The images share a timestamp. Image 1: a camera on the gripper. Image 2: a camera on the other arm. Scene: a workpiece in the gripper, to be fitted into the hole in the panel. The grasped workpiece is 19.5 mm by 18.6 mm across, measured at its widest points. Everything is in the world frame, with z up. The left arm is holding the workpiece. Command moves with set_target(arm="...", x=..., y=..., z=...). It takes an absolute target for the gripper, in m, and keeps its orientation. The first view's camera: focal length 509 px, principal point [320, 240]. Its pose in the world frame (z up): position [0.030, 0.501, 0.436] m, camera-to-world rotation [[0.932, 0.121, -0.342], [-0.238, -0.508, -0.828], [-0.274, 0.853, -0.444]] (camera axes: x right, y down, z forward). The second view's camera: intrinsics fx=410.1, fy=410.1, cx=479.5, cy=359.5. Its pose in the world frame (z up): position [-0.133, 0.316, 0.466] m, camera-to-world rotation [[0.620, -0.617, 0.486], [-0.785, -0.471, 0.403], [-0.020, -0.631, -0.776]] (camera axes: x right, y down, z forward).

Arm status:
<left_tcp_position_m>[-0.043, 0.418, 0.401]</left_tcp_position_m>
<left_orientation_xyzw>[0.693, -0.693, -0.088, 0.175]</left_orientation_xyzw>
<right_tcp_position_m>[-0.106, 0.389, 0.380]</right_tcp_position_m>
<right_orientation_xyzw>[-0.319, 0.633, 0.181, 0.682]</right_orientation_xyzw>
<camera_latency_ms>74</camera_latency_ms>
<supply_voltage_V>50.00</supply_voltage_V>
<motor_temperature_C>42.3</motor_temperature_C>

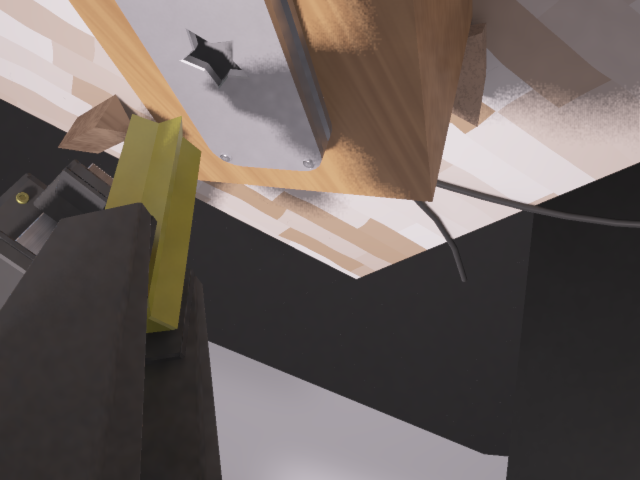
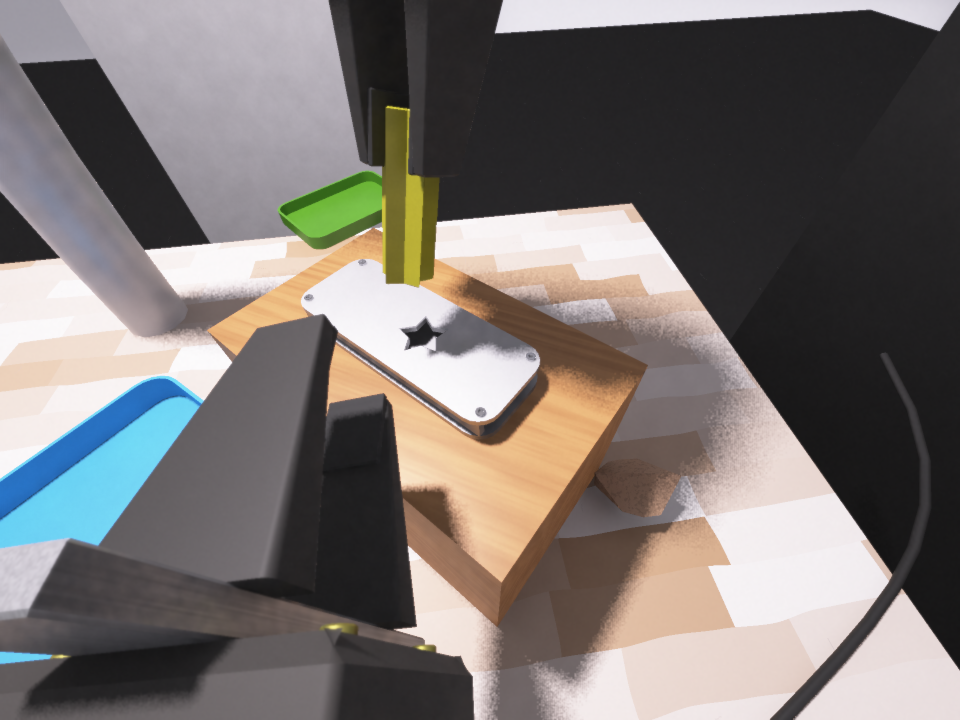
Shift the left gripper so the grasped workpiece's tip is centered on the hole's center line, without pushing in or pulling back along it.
set_target(arm="left", x=-0.041, y=0.417, z=0.401)

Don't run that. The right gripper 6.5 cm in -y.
set_target(arm="right", x=-0.106, y=0.324, z=0.380)
